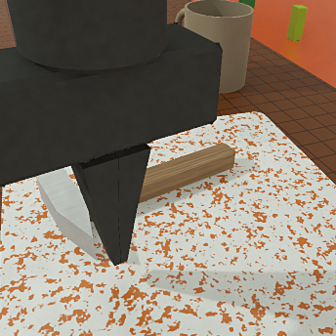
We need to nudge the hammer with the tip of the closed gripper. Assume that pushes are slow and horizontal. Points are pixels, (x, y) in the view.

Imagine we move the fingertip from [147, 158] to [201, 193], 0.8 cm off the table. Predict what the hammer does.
It slides, and turns clockwise by about 30° (seen from above).
